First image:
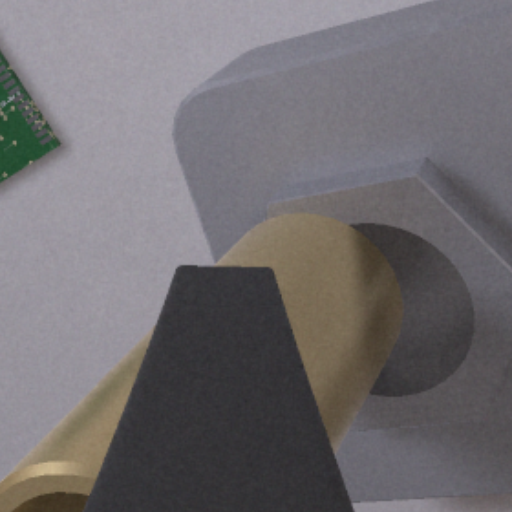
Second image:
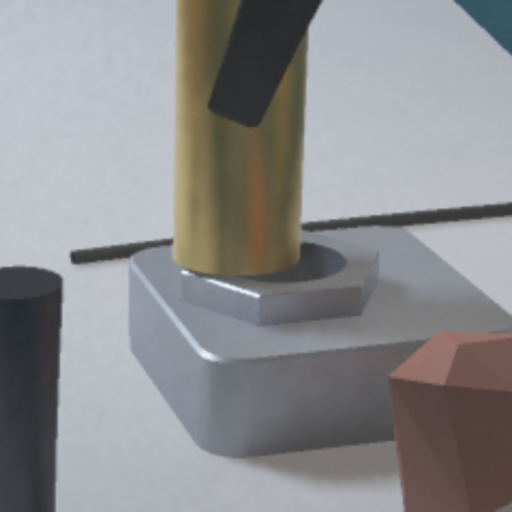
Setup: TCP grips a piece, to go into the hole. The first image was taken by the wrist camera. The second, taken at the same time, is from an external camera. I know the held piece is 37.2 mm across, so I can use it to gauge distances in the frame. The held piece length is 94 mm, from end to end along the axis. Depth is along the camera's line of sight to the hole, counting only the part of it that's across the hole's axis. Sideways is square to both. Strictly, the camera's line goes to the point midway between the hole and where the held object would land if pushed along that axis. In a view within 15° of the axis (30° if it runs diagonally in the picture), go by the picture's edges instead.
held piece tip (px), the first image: (310, 301)
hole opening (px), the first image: (377, 312)
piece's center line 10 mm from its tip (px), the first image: (295, 322)
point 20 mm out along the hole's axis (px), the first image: (349, 361)
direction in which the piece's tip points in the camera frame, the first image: [0.37, -0.36, 0.85]
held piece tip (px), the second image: (236, 256)
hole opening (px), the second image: (281, 261)
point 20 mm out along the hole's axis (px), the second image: (283, 194)
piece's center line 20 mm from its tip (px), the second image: (237, 189)
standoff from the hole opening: 1.0 mm
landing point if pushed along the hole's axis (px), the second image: (236, 260)
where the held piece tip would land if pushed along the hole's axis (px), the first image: (312, 299)
